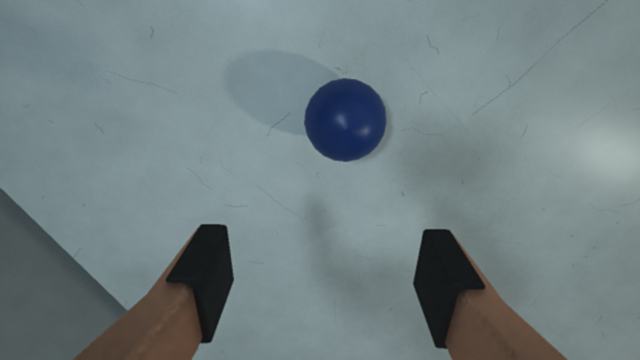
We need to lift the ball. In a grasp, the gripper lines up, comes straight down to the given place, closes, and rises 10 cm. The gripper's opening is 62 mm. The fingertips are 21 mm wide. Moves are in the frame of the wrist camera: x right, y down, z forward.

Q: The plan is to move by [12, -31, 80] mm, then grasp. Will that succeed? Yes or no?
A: No
